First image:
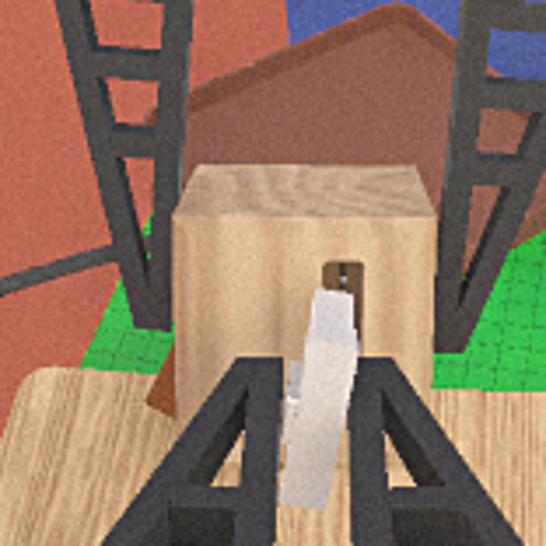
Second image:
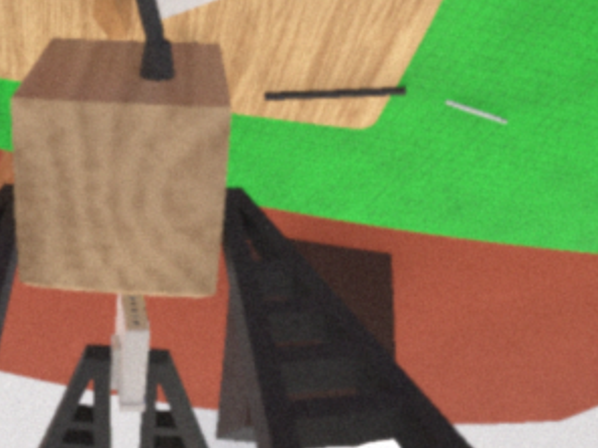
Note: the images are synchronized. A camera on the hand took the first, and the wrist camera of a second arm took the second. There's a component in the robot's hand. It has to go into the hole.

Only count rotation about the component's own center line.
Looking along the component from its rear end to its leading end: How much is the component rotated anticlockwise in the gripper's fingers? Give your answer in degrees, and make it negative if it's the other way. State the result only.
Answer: -10

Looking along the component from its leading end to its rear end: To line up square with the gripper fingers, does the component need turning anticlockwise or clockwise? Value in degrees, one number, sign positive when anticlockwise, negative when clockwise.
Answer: -10

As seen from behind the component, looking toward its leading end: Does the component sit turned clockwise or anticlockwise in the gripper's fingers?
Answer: clockwise

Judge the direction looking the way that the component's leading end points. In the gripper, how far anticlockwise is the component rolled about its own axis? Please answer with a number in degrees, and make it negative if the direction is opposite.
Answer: -10
